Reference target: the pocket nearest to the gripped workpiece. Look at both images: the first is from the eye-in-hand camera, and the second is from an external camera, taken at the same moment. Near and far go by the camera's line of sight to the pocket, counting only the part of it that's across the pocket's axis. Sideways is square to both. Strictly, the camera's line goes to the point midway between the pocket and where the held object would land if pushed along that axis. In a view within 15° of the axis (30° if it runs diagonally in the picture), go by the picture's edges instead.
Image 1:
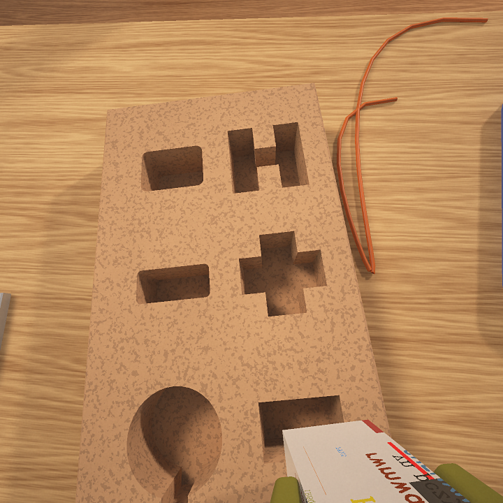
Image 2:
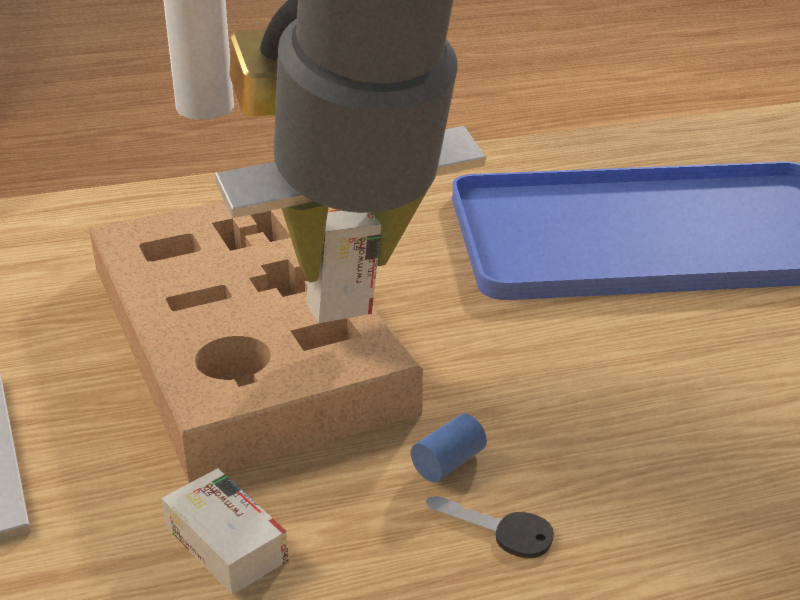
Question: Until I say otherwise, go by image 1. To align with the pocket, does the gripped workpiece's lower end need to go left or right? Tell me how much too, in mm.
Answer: Left, 4.9 mm

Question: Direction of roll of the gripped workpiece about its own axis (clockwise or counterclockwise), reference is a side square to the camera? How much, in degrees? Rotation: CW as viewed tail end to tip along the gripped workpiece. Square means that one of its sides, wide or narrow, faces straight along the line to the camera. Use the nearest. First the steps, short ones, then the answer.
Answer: Across its tip, its midline runs from (285, 460) to (373, 449)
Square to the camera, that would run from (293, 485) to (364, 426)
So it's rolled about 28° clockwise
So: Clockwise, 28°

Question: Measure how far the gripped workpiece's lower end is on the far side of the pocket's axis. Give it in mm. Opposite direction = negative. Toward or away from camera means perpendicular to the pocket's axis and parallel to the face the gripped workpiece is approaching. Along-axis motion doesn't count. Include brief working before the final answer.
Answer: Image 1: tip at (329, 454), pocket at (302, 428)
Image 2: tip at (339, 309), pocket at (325, 333)
Let g be the gap along the axis, d the offset away from image 1's camera, and s the offset to the right in image 1
s ≈ 4.9 mm
In image 1 it looks 8.5 mm out along the axis: 0.31 g + 0.95 d - 0.07 s = 8.5
In image 2 it looks 11.1 mm out along the axis: 0.83 g - 0.45 d + 0.34 s = 11.1
Solving: g = 13.9 mm, d = 4.8 mm
So: +4.8

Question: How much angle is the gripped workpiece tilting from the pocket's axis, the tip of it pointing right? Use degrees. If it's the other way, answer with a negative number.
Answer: -4

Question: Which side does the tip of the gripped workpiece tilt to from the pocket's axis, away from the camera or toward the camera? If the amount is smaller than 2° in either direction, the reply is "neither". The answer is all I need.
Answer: Toward

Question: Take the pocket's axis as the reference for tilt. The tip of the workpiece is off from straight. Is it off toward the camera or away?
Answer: toward

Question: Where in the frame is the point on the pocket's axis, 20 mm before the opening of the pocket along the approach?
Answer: (311, 453)

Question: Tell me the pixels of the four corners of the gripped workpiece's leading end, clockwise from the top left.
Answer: (282, 429), (367, 419), (379, 480), (289, 493)

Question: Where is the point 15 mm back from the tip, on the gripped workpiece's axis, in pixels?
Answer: (349, 485)

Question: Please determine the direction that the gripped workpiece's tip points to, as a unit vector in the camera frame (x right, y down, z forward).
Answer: [-0.03, 0.25, 0.97]

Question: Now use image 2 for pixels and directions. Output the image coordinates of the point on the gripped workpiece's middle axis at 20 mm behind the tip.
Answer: (342, 273)

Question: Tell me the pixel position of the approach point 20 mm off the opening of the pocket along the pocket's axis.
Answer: (324, 298)

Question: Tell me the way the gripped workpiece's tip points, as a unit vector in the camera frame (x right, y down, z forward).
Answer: [-0.10, 0.84, 0.54]

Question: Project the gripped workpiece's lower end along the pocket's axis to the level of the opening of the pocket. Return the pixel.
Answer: (339, 333)

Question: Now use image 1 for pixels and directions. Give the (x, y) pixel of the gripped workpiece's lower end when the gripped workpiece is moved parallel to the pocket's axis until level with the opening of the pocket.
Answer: (321, 437)
